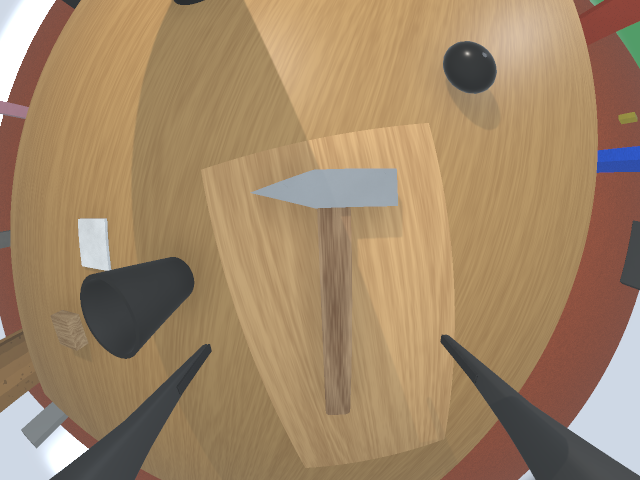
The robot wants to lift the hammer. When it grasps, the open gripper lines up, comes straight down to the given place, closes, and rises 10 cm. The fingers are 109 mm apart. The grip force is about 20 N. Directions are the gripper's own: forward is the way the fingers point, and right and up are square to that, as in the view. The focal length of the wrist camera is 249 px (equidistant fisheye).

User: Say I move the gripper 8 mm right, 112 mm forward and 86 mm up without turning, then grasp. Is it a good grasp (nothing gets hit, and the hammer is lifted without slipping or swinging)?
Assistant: No

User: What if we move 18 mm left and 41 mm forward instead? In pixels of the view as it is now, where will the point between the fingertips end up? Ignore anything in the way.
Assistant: (295, 313)

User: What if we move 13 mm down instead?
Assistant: (327, 372)

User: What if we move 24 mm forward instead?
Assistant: (325, 326)

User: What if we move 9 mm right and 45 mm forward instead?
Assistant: (340, 309)
